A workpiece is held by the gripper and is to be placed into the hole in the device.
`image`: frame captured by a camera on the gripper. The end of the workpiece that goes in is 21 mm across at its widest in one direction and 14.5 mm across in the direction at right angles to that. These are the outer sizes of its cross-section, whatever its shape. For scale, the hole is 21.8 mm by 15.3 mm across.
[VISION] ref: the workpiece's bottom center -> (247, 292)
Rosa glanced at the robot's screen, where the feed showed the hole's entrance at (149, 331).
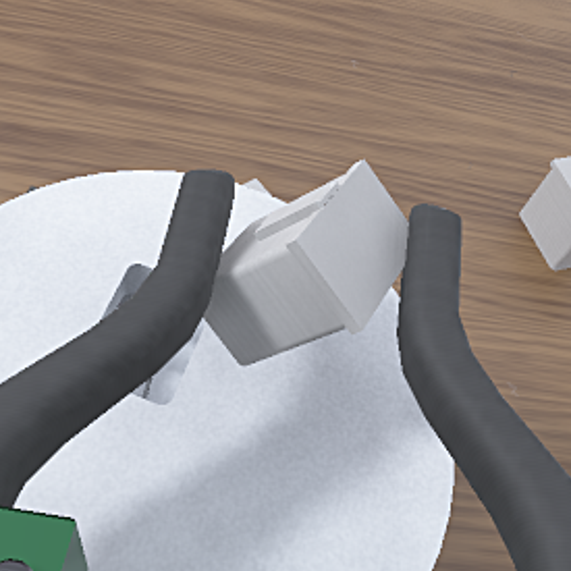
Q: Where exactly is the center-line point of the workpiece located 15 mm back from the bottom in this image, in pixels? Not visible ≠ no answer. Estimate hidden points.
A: (316, 261)

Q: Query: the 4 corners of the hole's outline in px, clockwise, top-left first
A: (131, 260), (218, 295), (168, 408), (73, 370)

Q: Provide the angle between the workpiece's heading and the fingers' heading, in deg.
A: 88

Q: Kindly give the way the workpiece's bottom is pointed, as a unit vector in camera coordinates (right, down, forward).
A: [-0.70, 0.36, 0.62]

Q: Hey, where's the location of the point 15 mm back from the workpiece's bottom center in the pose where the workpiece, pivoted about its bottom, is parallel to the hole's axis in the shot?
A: (269, 237)

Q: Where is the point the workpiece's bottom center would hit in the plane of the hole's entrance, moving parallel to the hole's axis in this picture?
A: (234, 325)

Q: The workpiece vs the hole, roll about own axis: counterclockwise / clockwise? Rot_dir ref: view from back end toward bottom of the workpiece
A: Clockwise

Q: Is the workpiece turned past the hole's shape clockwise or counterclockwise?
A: clockwise

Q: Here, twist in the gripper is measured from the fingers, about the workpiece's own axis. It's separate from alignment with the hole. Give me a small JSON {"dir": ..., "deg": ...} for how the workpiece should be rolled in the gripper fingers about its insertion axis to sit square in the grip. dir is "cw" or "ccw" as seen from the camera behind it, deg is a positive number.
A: {"dir": "ccw", "deg": 26}

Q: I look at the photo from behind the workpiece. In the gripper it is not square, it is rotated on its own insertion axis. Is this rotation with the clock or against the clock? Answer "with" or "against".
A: with

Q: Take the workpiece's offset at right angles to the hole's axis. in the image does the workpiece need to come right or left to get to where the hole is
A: left

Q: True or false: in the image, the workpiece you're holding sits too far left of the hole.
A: False

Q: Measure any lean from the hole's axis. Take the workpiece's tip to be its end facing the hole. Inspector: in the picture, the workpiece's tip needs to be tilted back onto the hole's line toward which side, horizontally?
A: Right

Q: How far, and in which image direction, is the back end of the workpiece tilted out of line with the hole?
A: 30° to the right

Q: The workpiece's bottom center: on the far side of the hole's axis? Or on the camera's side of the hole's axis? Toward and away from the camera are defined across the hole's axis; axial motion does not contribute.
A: Far side

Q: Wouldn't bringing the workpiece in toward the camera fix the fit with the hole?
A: Yes

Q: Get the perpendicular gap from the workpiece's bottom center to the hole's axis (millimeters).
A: 13.7
